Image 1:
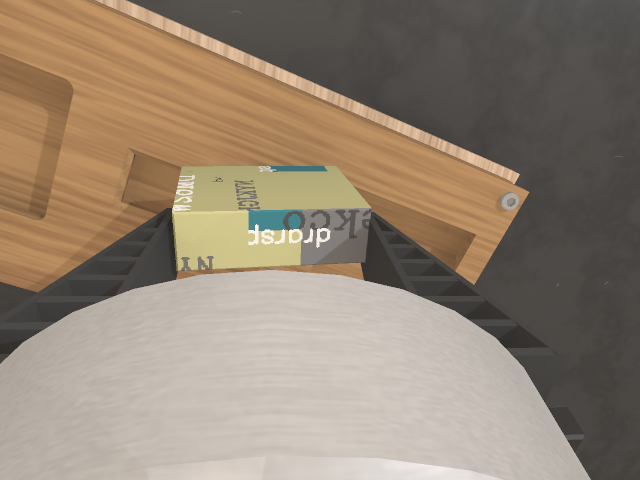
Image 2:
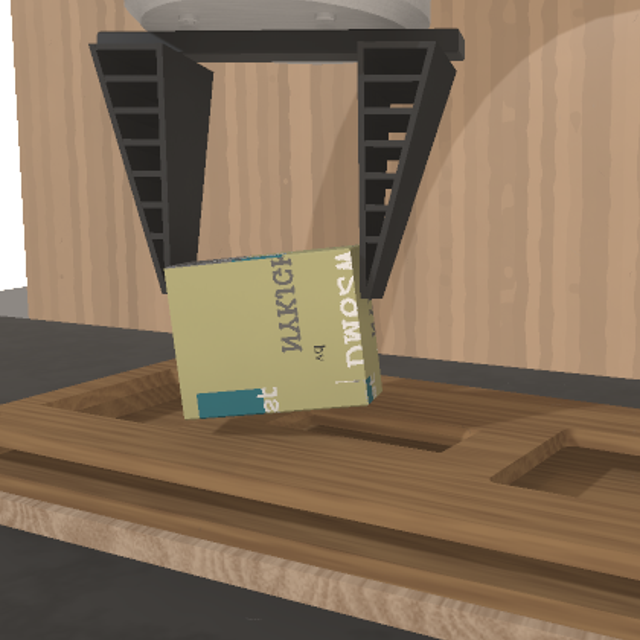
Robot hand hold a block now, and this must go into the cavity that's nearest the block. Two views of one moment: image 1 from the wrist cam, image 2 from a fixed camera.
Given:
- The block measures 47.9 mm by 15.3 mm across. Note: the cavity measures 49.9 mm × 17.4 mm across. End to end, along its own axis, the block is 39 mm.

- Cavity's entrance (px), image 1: [200, 206]
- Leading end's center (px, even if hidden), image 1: [261, 189]
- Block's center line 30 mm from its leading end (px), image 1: [271, 225]
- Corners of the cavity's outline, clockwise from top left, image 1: [132, 155], [279, 209], [261, 252], [118, 203]
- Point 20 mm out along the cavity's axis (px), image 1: [190, 228]
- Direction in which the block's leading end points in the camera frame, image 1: [-0.20, -0.41, 0.89]
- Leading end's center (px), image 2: [285, 406]
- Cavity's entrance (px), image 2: [371, 427]
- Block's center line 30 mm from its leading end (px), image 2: [270, 290]
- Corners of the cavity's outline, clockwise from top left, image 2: [275, 422], [314, 407], [470, 431], [437, 449]
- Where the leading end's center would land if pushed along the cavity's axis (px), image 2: [285, 433]
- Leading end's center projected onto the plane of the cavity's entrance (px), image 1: [261, 183]
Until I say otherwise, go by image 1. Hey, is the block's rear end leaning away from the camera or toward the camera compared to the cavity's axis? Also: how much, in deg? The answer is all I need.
0°
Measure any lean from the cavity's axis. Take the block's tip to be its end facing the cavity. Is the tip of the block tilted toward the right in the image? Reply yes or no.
no
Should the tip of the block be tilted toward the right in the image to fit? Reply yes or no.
yes
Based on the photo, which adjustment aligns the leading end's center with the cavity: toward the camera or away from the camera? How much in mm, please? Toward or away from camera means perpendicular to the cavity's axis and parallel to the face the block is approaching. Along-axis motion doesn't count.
Away, 14 mm
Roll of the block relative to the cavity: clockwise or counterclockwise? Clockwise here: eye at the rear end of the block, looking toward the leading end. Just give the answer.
Counterclockwise
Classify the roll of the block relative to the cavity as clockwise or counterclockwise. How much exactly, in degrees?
Counterclockwise, 20°
